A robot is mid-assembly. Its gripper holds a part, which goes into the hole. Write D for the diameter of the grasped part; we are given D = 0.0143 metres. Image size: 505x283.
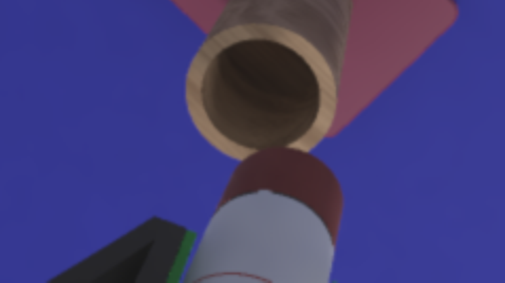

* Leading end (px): [285, 197]

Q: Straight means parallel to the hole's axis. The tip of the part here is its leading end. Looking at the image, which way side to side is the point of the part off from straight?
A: Right
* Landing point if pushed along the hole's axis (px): [301, 132]
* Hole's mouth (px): [260, 95]
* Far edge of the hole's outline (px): [245, 147]

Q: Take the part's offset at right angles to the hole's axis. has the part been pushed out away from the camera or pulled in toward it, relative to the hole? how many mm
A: pushed out away from the camera, 4 mm

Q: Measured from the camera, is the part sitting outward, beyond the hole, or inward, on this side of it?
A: Outward
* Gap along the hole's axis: 2.3 cm
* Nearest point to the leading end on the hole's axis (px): [237, 156]
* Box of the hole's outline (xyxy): [201, 39, 320, 149]

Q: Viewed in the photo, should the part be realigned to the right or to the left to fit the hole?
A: Left

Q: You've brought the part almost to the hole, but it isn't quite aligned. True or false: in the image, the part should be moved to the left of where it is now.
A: True
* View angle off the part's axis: 26°
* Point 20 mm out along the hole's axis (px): [241, 147]
